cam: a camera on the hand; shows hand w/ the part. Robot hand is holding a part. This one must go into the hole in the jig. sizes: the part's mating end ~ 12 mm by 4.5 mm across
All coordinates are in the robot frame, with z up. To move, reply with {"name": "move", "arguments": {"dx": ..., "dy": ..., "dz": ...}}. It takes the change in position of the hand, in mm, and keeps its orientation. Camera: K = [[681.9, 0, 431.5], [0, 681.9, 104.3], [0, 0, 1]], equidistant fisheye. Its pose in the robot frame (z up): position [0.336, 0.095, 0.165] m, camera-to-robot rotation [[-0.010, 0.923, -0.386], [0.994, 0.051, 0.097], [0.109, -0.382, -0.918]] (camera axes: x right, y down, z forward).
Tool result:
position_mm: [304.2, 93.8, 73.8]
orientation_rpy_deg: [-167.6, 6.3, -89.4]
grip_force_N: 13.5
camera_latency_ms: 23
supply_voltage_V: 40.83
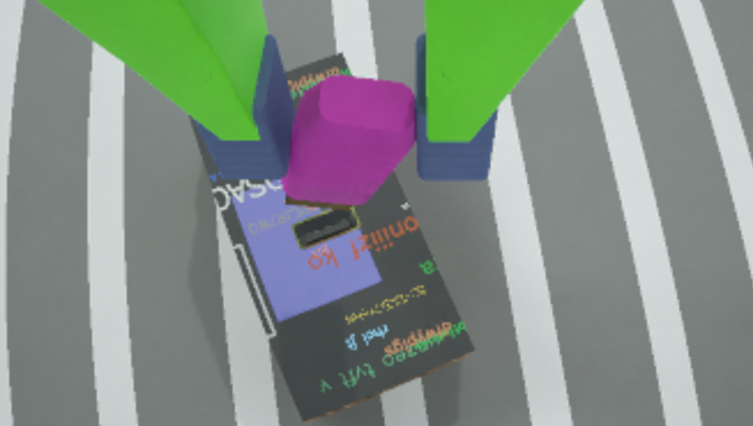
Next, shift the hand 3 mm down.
{"name": "move", "arguments": {"dx": 0.0, "dy": 0.0, "dz": -3.0}}
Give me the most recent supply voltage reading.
40.83 V
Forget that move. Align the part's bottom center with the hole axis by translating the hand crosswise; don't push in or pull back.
{"name": "move", "arguments": {"dx": 2.0, "dy": 0.8, "dz": 0.0}}
